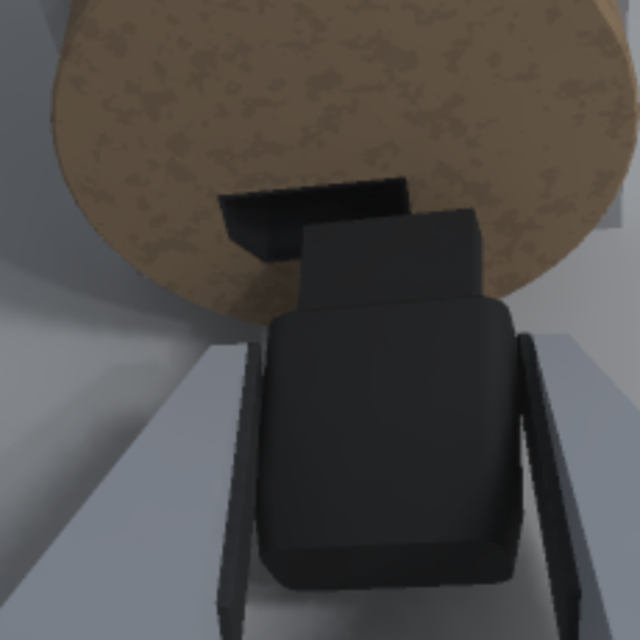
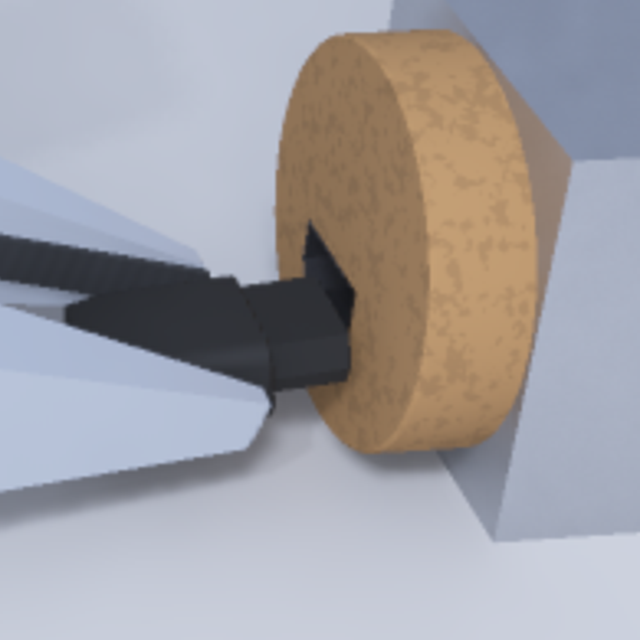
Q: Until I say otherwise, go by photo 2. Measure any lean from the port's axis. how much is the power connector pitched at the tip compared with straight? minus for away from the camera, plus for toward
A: +9°

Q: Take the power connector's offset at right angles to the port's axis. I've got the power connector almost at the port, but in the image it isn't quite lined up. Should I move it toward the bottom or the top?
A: top

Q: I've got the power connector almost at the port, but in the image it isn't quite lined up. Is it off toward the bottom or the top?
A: bottom

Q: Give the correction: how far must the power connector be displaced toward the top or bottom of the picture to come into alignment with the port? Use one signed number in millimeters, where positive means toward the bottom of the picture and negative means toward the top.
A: -6.7 mm

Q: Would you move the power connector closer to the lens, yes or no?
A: No

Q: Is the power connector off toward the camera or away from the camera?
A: toward the camera

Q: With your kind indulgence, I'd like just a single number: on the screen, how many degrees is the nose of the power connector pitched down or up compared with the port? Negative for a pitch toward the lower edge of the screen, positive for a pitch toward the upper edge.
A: +5°

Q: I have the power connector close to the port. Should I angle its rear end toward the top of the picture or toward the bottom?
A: Top
